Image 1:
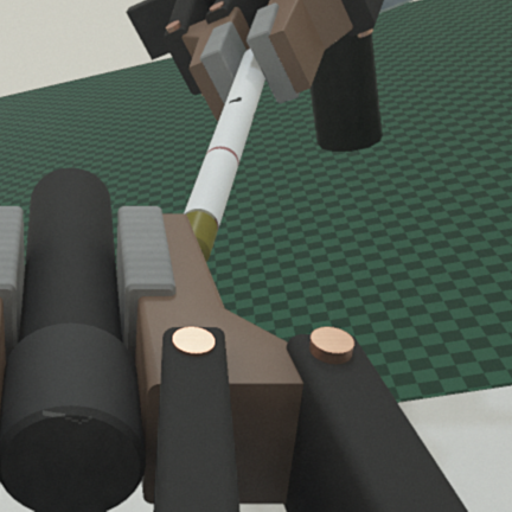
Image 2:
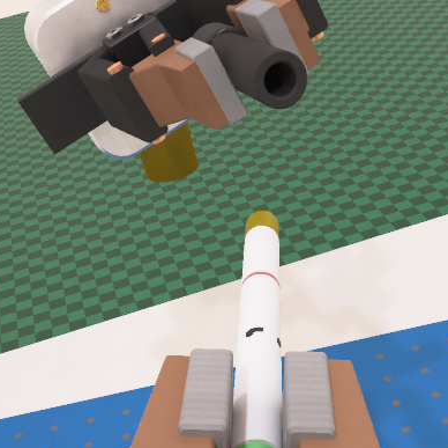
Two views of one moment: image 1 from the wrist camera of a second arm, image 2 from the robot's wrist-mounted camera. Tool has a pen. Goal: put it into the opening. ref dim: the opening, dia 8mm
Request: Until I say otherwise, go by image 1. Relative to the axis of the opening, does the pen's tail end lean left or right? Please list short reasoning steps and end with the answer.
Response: Leading end at (189, 254)
50 mm back along its center line: (231, 132)
If it were straight, that would be at (165, 145)
The difference has a component of 65.8 px right
At about 4.14 px/mm, that's 65.8 / 4.14 = 15.9 mm
Its tail end leans asin(15.9 / 50) = 19° that way, so its leading end points left
Answer: Right
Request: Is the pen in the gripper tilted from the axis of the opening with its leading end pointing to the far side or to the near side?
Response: Far side
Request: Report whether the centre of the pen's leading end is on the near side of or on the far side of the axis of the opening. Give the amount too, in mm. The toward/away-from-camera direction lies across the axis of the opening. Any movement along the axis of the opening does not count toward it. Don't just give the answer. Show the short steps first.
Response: Image 1: leading end at (189, 254), opening at (70, 202)
Image 2: leading end at (262, 224), opening at (281, 80)
Let g be the gap along the axis, d the offset away from image 1's camera, and s the offset to the right in image 1
s ≈ 20.3 mm
In image 1 it looks -10.1 mm out along the axis: 0.48 g - 0.87 d + 0.12 s = -10.1
In image 2 it looks 8.3 mm out along the axis: 0.35 g + 0.66 d - 0.66 s = 8.3
Solving: g = 17.1 mm, d = 23.8 mm
Answer: Far side, 23.8 mm
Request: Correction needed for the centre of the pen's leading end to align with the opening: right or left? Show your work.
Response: Leading end at (189, 254), opening at (70, 202)
Gap along the axis ≈ 17.1 mm
Pushed straight in, it lands at (200, 304)
Its miss has a component of 116.6 px right
Scale that way ≈ 5.75 px/mm
Offset = 116.6 / 5.75 = 20.3 mm
Answer: Left
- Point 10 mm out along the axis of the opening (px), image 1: (70, 175)
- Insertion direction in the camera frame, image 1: [0.00, 0.45, -0.89]
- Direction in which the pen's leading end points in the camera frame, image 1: [-0.31, 0.51, -0.80]
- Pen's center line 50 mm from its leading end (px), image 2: (259, 323)
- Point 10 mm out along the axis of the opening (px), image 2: (295, 86)
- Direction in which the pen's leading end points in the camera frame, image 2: [0.00, -0.47, 0.88]
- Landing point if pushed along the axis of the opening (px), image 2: (241, 205)
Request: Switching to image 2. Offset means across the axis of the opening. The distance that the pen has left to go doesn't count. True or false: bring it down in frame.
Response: False
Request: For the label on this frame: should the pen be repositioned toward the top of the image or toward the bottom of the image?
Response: Top
